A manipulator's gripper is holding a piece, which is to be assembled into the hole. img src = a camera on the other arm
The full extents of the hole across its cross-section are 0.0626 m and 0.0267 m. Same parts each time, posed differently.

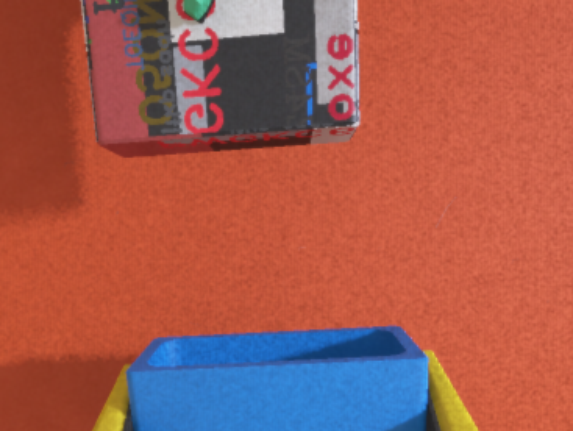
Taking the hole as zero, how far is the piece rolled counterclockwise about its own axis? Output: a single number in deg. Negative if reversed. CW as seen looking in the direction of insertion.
-1
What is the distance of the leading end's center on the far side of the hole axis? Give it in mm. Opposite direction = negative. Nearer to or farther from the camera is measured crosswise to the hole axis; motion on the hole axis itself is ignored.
-1.9
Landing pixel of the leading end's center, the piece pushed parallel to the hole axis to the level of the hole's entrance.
(244, 350)
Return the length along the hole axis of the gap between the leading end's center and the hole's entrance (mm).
49.0 mm

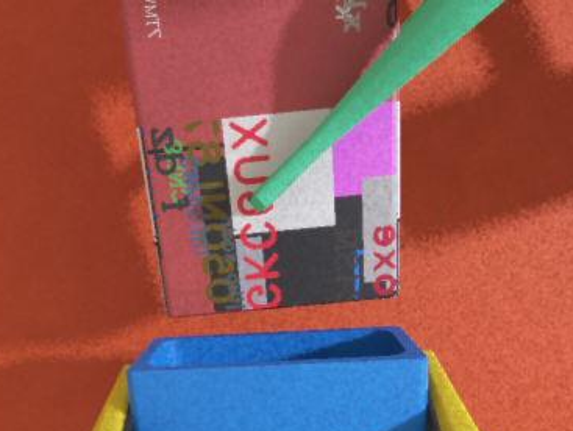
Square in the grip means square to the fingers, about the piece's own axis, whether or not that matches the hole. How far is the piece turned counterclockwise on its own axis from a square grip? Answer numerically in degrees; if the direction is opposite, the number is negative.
0
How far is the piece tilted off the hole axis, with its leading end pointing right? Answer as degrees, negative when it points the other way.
2
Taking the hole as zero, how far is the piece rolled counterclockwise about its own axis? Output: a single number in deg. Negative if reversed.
3
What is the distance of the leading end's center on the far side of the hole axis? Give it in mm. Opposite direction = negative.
3.8
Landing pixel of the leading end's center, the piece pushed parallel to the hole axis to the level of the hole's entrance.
(282, 342)
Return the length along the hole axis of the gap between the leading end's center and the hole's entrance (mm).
11.9 mm

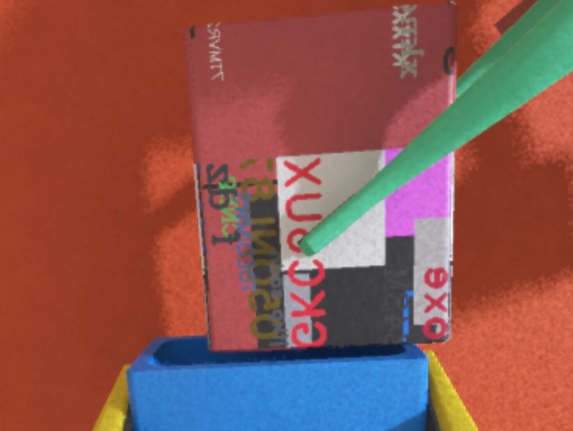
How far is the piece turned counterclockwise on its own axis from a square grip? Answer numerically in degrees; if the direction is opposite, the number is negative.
0
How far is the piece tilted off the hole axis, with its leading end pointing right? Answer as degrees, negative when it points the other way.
0
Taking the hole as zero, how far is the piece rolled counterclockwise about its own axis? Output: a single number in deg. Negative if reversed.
-2
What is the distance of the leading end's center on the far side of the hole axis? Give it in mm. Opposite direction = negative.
-1.7
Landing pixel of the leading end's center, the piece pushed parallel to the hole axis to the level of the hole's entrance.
(325, 346)
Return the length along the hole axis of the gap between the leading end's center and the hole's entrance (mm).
1.7 mm

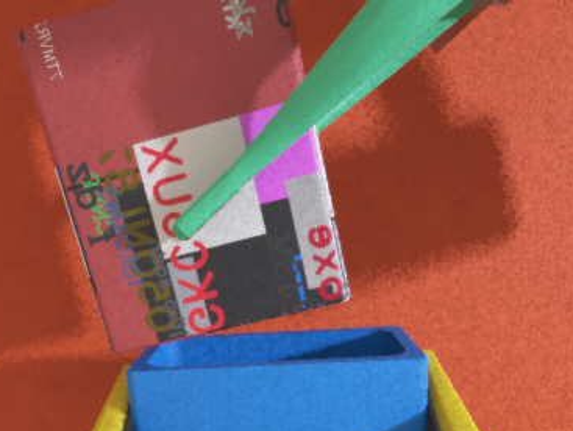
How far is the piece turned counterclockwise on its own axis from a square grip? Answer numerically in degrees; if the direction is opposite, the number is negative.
0
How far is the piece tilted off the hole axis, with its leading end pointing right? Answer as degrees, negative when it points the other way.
10
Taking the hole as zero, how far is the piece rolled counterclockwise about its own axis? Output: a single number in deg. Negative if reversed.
-1
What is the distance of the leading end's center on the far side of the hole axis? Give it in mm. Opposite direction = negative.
-5.1
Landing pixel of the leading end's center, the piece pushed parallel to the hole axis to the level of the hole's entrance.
(235, 354)
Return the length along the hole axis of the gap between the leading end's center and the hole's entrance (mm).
8.3 mm

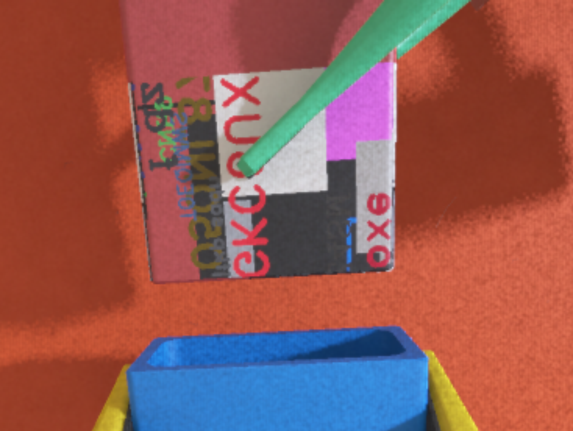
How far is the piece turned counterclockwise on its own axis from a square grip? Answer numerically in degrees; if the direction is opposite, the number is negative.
0
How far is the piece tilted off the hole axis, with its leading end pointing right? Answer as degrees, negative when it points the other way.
0
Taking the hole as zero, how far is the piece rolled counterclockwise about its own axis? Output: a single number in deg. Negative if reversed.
0
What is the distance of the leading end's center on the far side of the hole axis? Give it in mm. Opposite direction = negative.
0.0
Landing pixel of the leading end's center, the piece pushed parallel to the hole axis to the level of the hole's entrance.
(275, 346)
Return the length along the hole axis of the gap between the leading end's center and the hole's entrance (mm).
18.9 mm
